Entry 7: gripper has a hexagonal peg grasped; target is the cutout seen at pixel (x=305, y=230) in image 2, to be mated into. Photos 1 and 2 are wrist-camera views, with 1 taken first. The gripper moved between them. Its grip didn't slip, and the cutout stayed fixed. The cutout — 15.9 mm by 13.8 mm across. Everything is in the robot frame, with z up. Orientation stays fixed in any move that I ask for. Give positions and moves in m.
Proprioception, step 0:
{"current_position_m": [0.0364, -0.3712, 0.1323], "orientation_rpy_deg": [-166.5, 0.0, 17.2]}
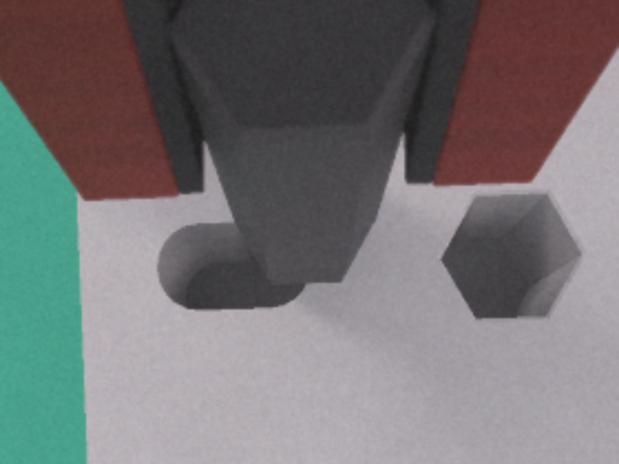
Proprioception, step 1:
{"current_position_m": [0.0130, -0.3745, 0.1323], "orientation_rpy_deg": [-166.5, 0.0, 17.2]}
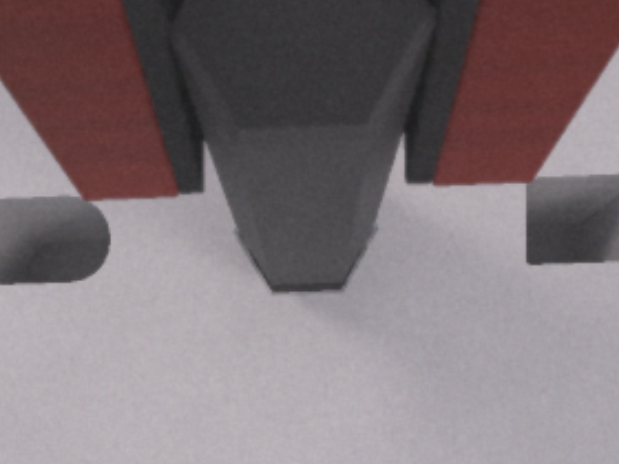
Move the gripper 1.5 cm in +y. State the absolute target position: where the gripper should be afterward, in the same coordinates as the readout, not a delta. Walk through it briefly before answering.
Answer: Now at [0.0130, -0.3745, 0.1323]
Move by [0.0000, 0.0150, 0.0000]
x: 0.0130 + 0.0000 = 0.0130
y: -0.3745 + 0.0150 = -0.3595
z: 0.1323 + 0.0000 = 0.1323
Answer: [0.0130, -0.3595, 0.1323]
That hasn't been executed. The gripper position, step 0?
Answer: [0.0364, -0.3712, 0.1323]
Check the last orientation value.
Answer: [-166.5, 0.0, 17.2]
